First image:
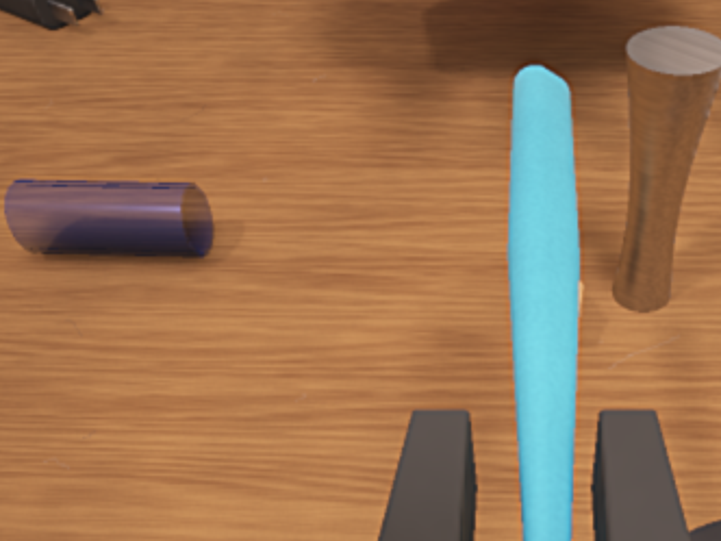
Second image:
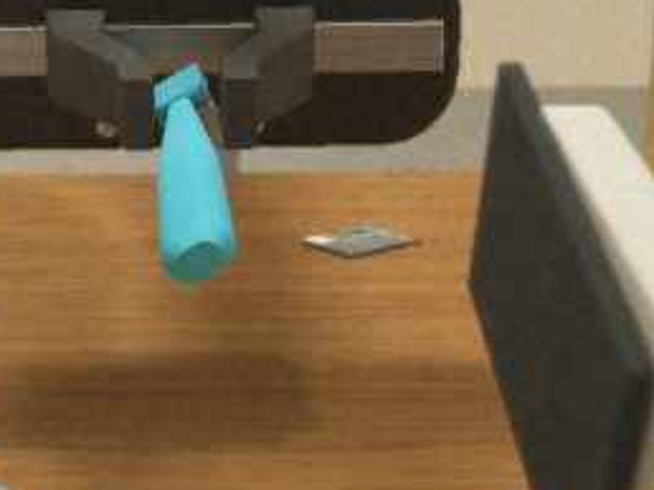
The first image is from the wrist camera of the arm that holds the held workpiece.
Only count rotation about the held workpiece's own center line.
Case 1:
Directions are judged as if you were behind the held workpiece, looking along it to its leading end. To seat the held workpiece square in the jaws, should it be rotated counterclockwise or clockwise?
Counterclockwise
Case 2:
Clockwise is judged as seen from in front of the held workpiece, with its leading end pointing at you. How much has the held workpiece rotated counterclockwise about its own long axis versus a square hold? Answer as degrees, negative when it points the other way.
30
